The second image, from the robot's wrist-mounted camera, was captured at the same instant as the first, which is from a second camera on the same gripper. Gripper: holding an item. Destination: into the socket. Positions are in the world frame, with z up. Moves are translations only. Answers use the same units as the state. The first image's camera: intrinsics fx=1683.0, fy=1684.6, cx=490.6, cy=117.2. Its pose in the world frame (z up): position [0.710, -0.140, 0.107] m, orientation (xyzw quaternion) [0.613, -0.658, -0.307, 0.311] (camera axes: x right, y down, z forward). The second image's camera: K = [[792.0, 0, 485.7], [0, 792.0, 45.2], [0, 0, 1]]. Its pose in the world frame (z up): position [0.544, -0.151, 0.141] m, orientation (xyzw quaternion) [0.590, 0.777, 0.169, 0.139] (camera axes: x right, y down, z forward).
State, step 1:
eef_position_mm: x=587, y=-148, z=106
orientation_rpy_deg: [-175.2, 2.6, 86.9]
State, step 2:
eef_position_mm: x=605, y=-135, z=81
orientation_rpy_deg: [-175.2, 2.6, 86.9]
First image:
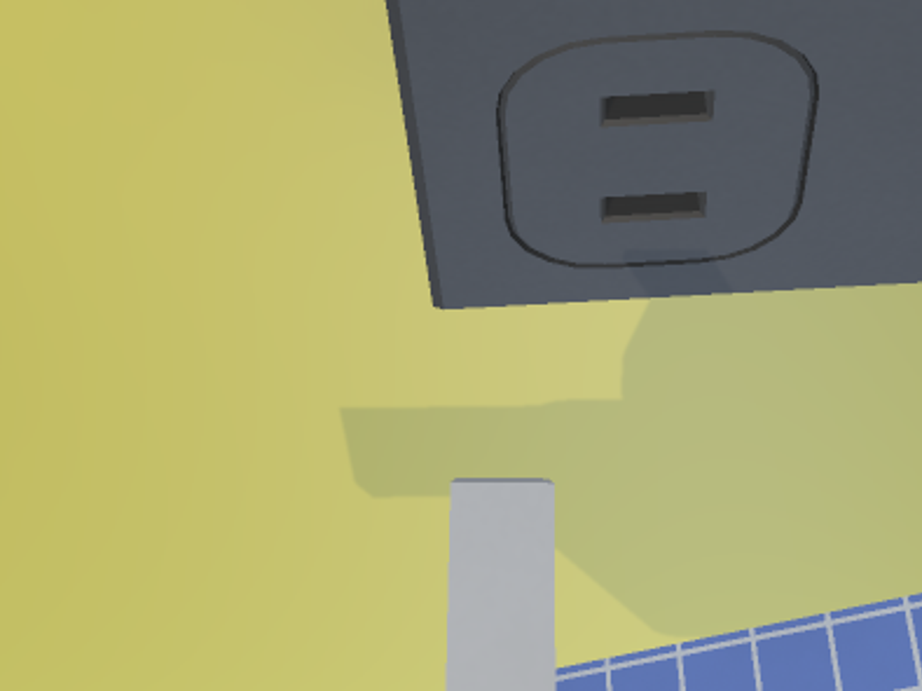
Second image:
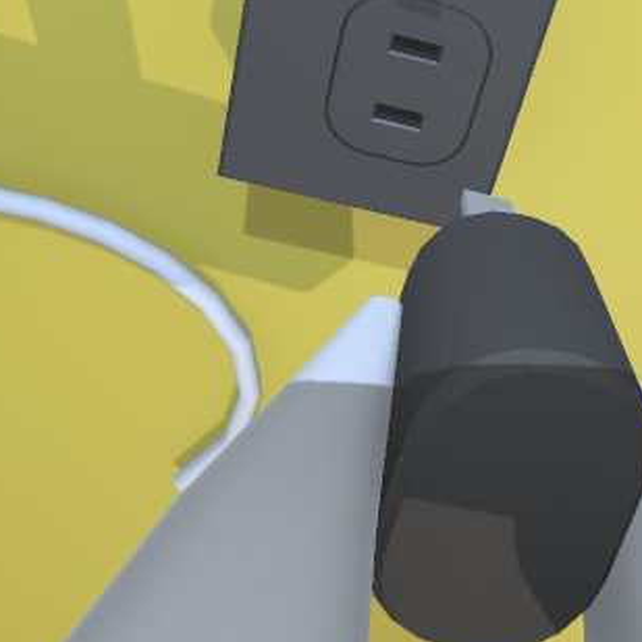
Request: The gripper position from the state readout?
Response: x=605, y=-135, z=81

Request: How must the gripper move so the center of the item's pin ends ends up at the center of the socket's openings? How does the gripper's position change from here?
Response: x=-4, y=-13, z=-30

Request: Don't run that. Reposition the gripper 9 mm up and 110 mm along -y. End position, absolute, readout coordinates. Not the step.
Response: x=605, y=-245, z=90

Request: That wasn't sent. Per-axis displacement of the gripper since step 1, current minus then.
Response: x=18, y=13, z=-25
